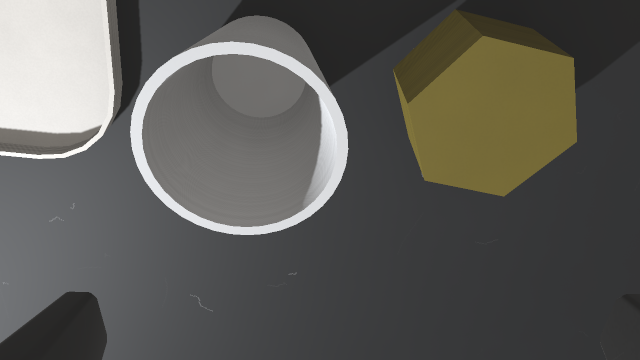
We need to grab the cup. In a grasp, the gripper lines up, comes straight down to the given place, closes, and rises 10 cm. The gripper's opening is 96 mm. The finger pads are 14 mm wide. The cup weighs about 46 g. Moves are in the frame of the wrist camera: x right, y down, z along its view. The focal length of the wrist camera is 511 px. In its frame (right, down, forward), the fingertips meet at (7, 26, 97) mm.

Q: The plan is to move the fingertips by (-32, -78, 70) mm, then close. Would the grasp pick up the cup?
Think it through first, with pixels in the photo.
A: Open fingertips: (95, 18) and (390, 23)
Their height above the table: 47 mm
Way in: clear.
The fingers overlap it by 27 mm from their tips.
They meet a corner or a slope.
That's too steep for friction to hold.
Answer: No.

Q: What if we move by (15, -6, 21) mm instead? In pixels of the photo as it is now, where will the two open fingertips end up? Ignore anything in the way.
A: (207, 264) and (622, 266)
